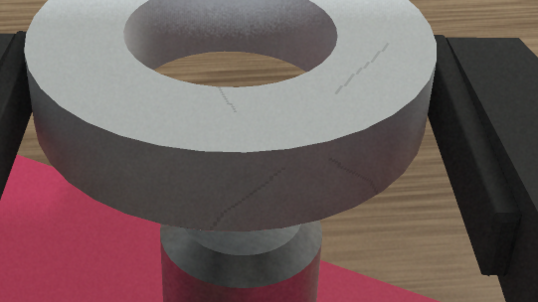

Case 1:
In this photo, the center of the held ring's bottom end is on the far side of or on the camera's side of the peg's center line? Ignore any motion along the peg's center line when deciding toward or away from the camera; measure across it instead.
camera's side
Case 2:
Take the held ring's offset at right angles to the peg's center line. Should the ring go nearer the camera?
No
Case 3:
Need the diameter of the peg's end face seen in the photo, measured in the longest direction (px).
122 px
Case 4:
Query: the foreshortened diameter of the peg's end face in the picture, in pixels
80 px
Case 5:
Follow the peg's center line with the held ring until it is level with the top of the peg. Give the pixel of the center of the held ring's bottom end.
x=228, y=223
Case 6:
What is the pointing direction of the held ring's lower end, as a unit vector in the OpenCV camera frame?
[-0.01, 0.85, 0.53]
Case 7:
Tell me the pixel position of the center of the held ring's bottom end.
x=229, y=102
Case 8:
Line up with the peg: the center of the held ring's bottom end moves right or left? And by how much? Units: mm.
right, 1.2 mm
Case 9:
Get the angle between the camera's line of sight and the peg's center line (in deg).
49°
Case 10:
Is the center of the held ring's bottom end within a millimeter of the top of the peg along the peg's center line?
no
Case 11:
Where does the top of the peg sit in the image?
x=241, y=212
